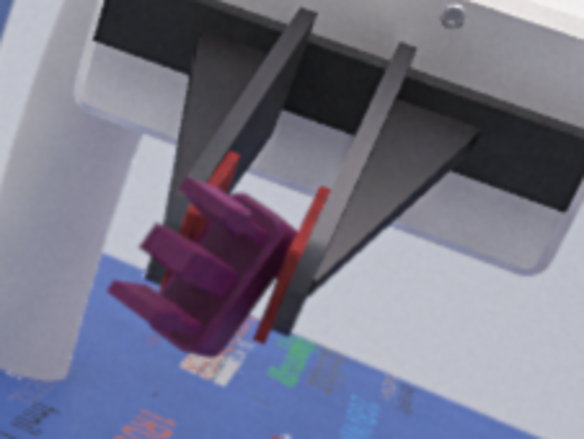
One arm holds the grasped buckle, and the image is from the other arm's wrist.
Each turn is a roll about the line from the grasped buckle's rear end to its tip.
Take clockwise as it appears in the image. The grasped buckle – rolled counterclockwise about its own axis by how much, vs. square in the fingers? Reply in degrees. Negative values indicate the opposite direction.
-14
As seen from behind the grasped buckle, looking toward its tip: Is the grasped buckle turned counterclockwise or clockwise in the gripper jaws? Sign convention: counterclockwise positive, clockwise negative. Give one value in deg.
14
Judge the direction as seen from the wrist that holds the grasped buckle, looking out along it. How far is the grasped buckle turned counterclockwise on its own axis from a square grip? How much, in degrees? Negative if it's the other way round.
14
